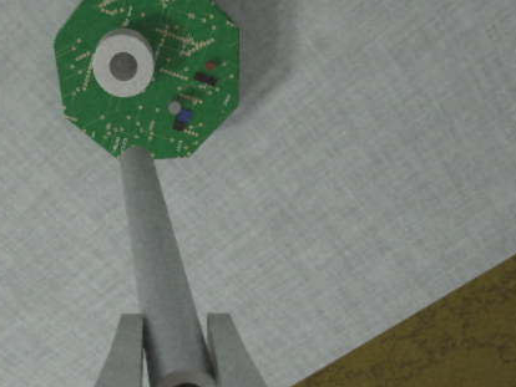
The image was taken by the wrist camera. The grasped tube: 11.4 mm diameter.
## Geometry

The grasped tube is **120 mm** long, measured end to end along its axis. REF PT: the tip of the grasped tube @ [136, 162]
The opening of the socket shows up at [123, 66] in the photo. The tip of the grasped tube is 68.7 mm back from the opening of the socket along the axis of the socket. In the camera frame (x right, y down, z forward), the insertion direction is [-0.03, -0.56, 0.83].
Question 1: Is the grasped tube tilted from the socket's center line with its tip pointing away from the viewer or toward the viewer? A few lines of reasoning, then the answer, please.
If it were straight, the grasped tube would be seen about 23° from end-on
It's seen about 19° from end-on
Its tail end leans 23 - 19 = 4° toward the viewer, so its tip points away from the viewer
=> away
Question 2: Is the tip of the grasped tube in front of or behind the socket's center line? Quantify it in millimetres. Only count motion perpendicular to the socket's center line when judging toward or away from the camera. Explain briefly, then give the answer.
Tip at [136, 162], socket at [123, 66]
Gap along the axis ≈ 68.7 mm
Pushed straight in, it lands at [137, 100]
Its miss has a component of 31.9 px away from the viewer
Scale that way ≈ 2.39 px/mm
Offset = 31.9 / 2.39 = 13.3 mm
=> behind, 13.3 mm
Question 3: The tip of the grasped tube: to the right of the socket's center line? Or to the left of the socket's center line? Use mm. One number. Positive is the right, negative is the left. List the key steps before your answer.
Tip at [136, 162], socket at [123, 66]
Gap along the axis ≈ 68.7 mm
Pushed straight in, it lands at [137, 100]
Its miss has a component of 16.4 px to the right
Scale that way ≈ 2.38 px/mm
Offset = 16.4 / 2.38 = 6.9 mm
=> 6.9
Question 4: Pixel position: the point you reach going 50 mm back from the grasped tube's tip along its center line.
[149, 223]
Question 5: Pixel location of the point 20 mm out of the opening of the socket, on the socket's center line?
[122, 80]
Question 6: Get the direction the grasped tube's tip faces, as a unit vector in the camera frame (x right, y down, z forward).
[-0.11, -0.50, 0.86]
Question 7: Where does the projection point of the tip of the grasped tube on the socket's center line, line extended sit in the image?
[117, 122]
